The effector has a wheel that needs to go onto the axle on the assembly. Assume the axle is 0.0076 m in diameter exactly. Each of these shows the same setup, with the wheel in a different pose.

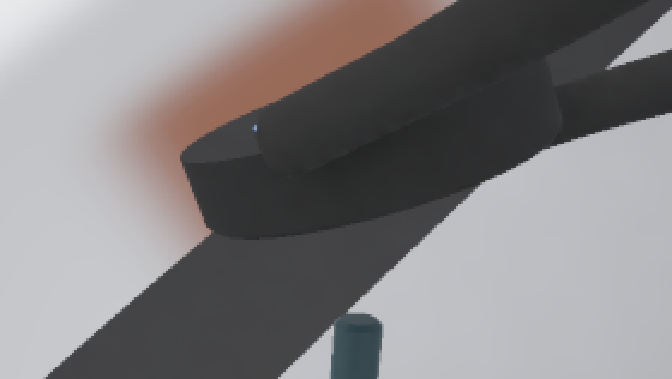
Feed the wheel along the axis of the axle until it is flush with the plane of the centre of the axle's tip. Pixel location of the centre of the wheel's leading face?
(369,320)

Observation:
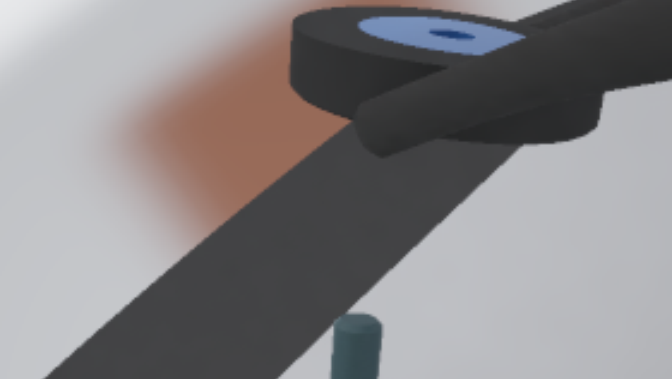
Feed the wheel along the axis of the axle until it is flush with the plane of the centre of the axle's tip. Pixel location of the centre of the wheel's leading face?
(427,273)

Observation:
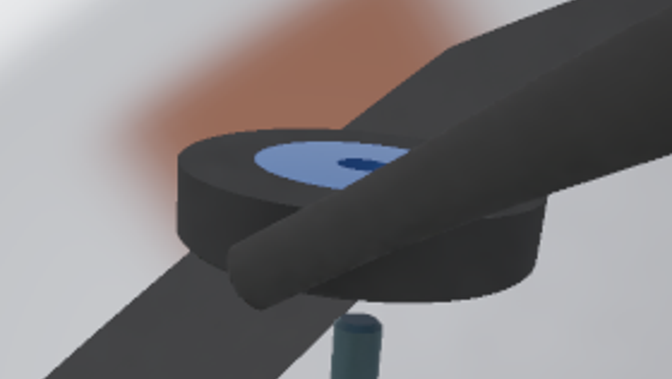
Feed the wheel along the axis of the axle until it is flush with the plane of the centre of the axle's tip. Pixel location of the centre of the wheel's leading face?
(350,317)

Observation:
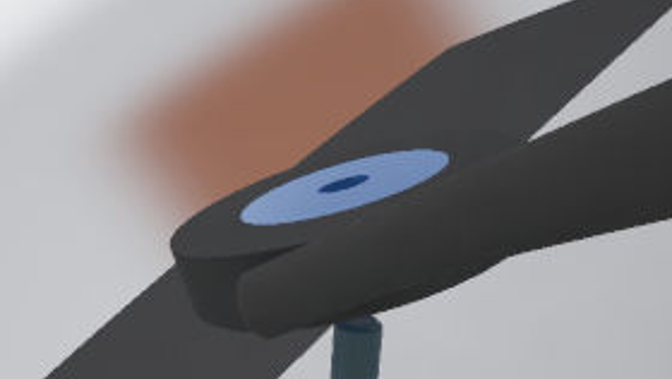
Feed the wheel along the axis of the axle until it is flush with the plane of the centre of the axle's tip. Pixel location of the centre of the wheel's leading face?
(359,318)

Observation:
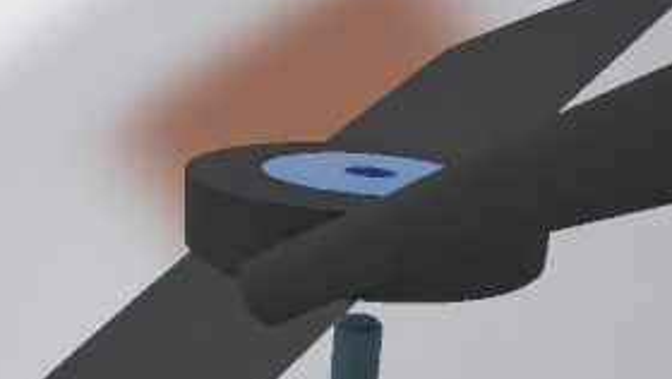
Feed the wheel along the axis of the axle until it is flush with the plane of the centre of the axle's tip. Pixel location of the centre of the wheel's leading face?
(359,318)

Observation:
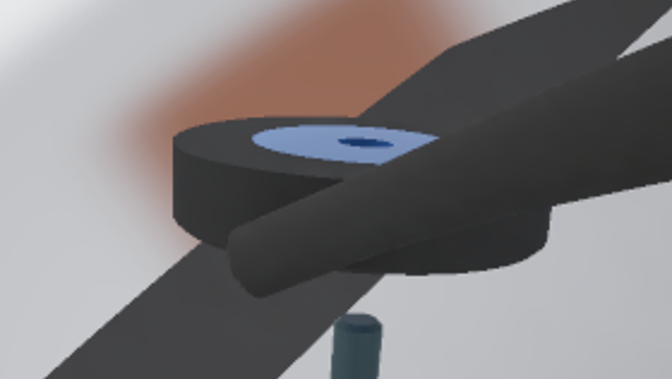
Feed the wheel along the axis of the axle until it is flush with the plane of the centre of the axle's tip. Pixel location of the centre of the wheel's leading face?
(352,326)
